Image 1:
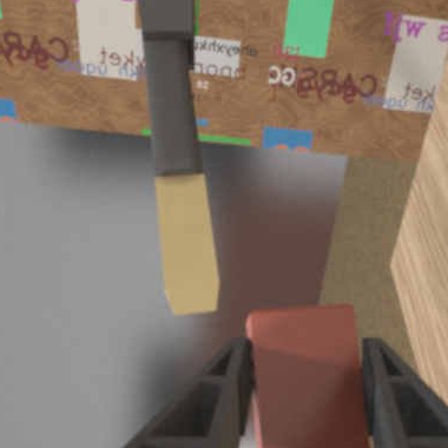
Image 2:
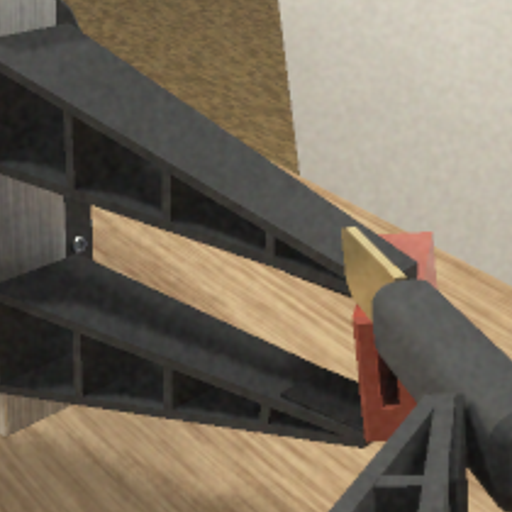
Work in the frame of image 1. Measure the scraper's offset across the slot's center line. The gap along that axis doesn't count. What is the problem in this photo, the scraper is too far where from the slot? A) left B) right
A
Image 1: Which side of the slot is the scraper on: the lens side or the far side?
the lens side
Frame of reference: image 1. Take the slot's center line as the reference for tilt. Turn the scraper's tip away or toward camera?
away
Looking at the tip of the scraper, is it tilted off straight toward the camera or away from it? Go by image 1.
Toward
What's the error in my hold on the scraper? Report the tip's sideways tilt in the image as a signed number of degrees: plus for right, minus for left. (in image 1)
3.6°
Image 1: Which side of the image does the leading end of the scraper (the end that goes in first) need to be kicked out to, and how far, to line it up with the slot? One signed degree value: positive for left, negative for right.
3.6°
